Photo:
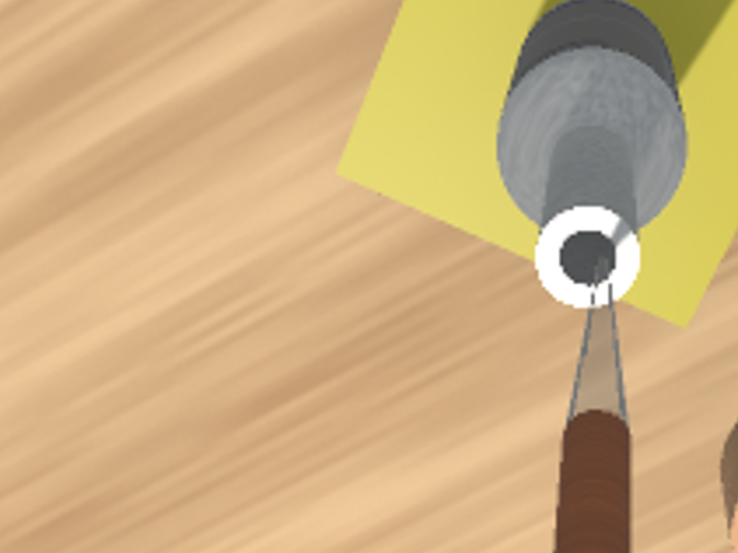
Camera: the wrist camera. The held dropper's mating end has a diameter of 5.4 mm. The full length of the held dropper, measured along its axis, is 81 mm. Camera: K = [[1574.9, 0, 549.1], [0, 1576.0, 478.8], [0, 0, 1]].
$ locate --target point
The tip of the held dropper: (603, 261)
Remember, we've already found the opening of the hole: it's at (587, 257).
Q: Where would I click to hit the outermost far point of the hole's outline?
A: (587, 286)

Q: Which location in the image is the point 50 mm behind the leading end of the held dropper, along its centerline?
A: (594, 495)

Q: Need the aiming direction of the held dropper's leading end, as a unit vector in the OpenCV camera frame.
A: [0.04, -0.48, 0.88]

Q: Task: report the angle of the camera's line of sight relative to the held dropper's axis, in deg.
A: 20.9°

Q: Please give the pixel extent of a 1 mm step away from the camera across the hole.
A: 9.2

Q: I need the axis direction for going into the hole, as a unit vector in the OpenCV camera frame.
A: [0.03, -0.41, 0.91]

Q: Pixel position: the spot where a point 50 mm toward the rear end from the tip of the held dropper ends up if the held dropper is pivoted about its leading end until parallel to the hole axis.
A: (602, 450)

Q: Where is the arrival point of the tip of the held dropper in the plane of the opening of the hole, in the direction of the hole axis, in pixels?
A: (603, 257)

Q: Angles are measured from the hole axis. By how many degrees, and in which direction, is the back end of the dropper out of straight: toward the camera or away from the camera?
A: 4.4°, away from the camera

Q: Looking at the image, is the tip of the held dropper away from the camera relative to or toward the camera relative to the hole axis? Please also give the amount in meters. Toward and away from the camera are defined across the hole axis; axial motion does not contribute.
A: 0.0000 m
